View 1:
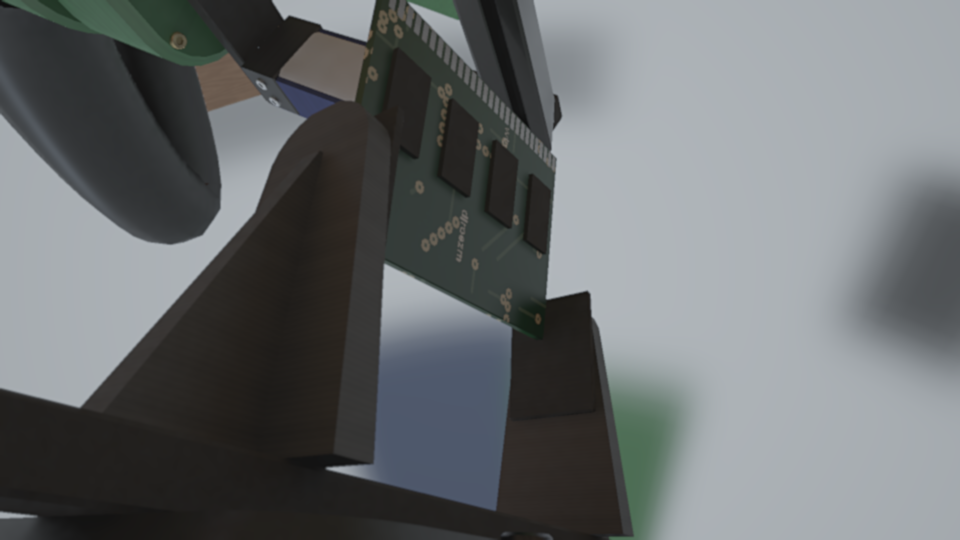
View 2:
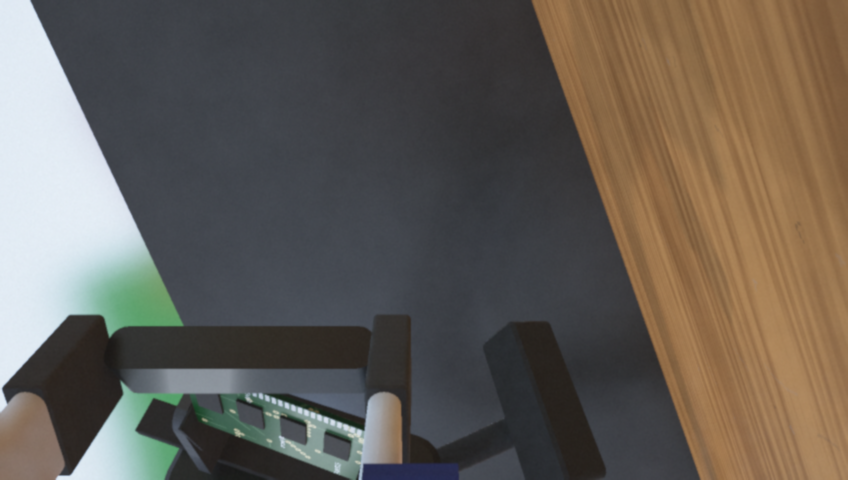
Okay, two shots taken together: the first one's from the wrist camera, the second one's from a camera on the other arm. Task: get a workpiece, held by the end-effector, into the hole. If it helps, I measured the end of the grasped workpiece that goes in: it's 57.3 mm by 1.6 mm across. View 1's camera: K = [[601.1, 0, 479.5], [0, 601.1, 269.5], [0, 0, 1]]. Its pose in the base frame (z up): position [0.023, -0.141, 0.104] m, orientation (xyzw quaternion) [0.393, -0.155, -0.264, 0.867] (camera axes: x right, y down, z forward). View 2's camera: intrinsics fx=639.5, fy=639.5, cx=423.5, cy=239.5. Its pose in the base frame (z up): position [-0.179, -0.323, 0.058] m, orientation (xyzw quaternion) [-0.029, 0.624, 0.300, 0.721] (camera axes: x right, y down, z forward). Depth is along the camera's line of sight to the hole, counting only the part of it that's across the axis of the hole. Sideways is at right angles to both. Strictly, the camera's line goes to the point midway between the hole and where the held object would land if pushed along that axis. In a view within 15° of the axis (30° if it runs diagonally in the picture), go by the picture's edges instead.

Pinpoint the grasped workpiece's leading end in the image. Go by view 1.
(484, 86)
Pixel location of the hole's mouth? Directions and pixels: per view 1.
(502, 56)
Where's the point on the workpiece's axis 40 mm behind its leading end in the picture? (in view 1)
(459, 287)
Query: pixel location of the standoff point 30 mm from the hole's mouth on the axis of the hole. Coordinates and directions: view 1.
(489, 178)
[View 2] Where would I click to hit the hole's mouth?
(255, 371)
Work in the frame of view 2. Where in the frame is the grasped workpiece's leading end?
(272, 394)
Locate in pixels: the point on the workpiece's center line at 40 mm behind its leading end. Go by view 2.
(277, 446)
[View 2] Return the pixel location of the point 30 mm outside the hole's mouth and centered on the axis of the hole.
(275, 412)
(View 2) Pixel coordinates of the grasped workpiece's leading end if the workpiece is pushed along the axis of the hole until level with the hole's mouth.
(265, 378)
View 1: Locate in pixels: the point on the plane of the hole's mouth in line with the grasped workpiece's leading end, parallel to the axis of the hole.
(489, 46)
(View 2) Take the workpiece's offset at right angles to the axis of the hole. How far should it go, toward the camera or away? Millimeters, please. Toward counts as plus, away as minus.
-3.2 mm
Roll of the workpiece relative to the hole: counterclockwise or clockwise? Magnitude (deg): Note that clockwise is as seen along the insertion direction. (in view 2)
counterclockwise, 18 degrees
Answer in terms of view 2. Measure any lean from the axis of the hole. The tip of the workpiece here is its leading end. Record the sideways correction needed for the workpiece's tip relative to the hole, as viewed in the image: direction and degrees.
Left, 8°
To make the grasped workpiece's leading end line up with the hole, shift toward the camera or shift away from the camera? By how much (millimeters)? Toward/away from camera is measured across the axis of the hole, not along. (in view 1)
away, 2.2 mm
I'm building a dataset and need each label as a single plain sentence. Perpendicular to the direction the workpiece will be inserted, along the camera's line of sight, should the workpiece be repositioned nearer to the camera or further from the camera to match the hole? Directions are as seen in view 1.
It should be repositioned further from the camera.
